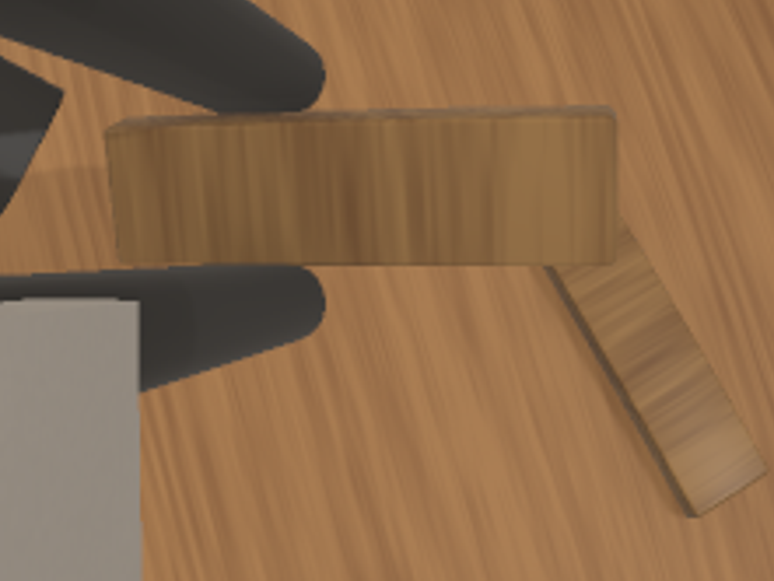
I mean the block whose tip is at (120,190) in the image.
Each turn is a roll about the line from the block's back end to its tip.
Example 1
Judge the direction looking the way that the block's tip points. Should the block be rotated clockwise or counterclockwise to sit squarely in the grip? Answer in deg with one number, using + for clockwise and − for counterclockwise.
+17.0
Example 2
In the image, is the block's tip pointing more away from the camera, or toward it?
Away
